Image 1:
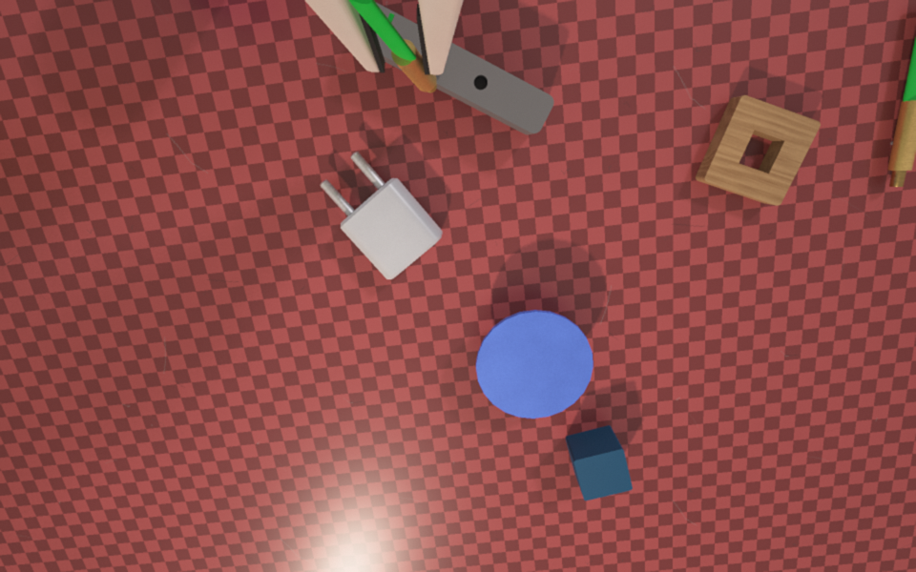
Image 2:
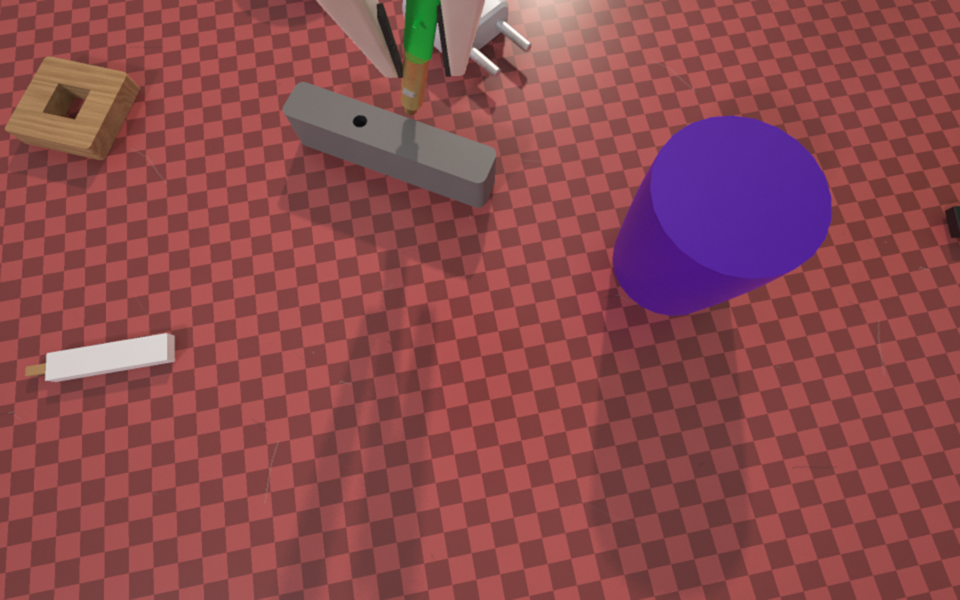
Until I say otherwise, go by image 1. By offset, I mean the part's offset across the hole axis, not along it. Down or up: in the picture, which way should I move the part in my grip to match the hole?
up

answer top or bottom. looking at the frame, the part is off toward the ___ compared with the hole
bottom

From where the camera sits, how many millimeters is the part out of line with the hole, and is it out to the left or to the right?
20.0 mm, to the left

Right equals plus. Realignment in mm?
20.0 mm

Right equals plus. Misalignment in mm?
-20.0 mm

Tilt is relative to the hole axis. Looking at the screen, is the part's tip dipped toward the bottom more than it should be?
Yes

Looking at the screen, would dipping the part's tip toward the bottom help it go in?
No

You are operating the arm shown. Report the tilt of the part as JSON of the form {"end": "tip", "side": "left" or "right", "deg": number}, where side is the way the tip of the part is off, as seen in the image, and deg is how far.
{"end": "tip", "side": "right", "deg": 10}
